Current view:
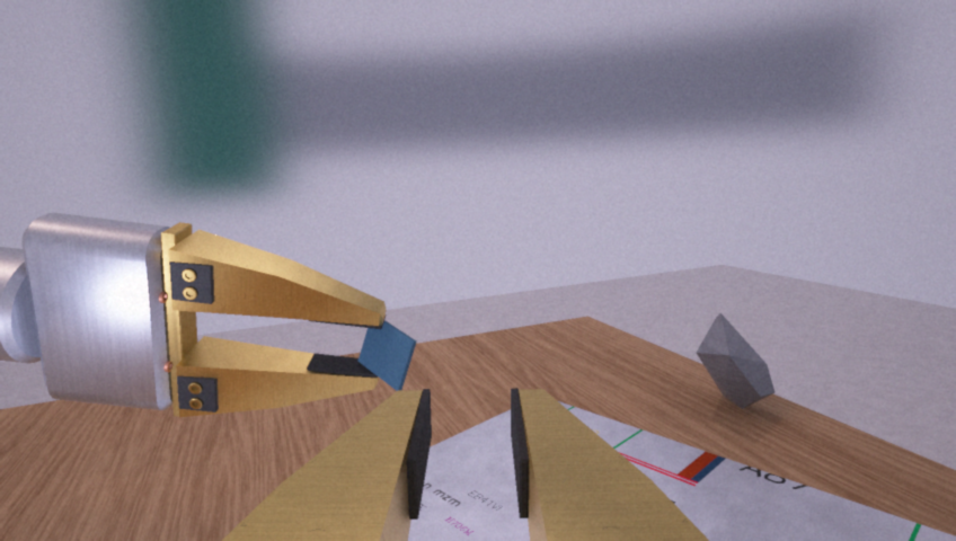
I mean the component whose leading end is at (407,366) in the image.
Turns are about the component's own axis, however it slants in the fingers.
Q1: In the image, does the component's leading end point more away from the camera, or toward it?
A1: toward
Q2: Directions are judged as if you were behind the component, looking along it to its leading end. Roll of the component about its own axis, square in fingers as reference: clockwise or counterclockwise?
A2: counterclockwise
